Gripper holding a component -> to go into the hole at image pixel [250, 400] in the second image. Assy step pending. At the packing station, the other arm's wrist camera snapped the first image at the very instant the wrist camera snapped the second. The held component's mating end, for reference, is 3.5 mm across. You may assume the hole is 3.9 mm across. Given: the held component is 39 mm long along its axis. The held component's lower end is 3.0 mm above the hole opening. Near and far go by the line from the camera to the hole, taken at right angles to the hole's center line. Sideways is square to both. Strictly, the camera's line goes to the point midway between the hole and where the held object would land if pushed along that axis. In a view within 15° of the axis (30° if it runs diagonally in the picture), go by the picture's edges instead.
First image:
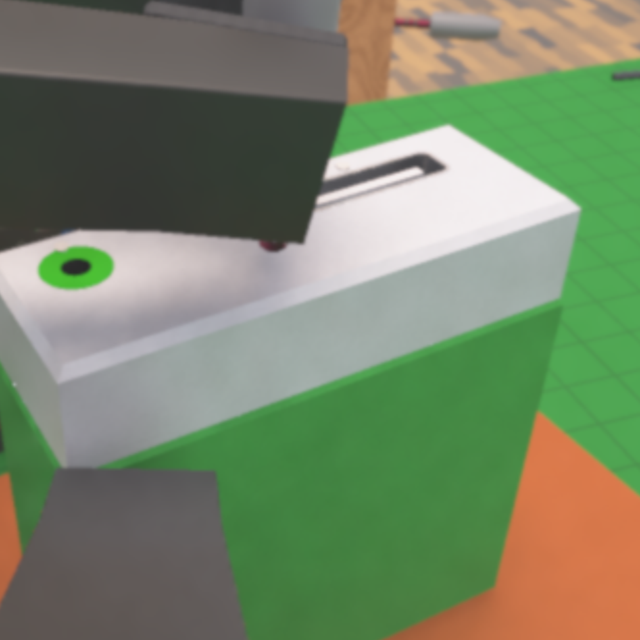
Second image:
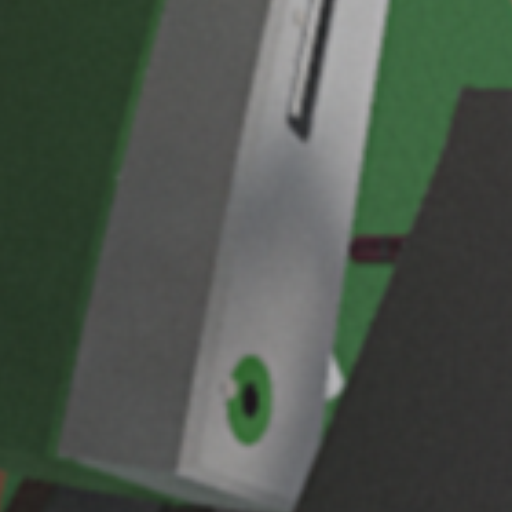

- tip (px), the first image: (272, 247)
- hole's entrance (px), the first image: (75, 267)
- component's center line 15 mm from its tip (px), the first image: (281, 134)
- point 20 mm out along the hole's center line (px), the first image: (62, 120)
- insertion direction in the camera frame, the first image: [0.04, 0.81, 0.59]
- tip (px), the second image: (351, 249)
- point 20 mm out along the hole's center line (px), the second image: (435, 412)
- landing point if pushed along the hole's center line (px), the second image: (327, 249)
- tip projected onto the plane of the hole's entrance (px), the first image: (272, 267)

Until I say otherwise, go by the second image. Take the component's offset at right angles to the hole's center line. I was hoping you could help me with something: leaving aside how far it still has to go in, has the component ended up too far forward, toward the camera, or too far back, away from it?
back

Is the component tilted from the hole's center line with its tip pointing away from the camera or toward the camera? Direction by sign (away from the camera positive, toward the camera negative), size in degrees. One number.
-1
